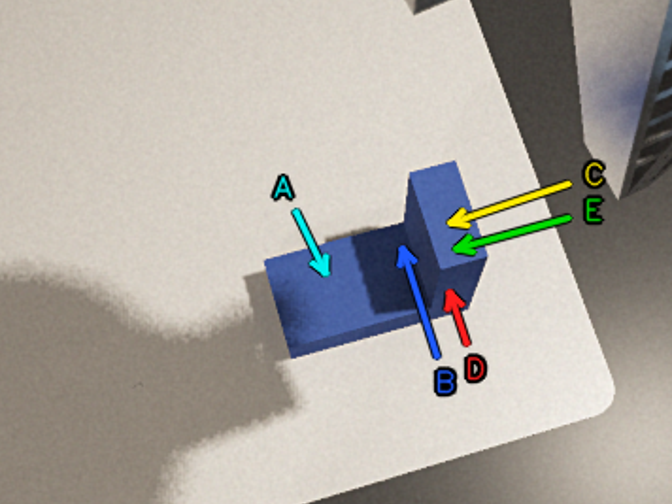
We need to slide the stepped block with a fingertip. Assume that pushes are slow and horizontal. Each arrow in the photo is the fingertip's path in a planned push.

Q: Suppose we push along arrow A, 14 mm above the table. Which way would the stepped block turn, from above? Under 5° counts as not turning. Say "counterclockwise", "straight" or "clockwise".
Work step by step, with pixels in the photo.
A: The push goes from (295, 211) to (325, 273).
In the photo, it goes mostly down.
The center of mass is at (393, 269).
The push's line passes left of the center of mass.
Pushing down, left of the center of mass, turns it counterclockwise.
Answer: counterclockwise
